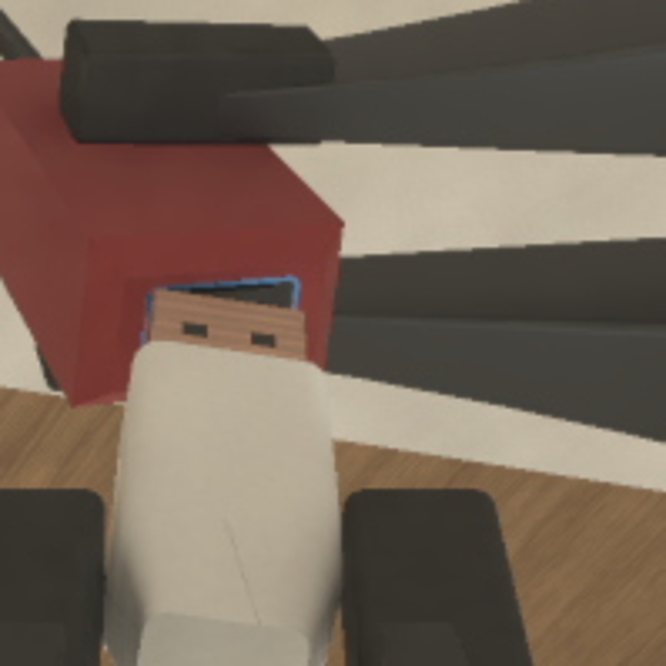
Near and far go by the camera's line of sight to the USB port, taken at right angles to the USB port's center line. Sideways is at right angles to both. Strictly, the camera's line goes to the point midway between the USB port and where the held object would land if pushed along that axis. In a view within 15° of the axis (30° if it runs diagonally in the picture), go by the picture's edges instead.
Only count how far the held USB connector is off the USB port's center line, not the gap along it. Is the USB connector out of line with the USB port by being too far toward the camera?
Yes
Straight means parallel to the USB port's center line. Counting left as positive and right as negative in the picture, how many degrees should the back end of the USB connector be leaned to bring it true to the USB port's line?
-18°
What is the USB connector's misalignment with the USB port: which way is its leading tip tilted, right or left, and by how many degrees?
Right, 18 degrees
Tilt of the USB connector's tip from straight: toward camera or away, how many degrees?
Away, 12°
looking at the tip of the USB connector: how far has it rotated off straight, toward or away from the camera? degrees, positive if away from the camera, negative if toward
+12°
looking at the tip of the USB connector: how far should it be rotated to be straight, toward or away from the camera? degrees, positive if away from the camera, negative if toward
-12°
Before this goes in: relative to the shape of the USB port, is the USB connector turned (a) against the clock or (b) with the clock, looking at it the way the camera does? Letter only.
b
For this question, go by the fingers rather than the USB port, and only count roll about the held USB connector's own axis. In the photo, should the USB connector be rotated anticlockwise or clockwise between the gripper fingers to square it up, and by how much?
It should be rotated 9° anticlockwise between the fingers.
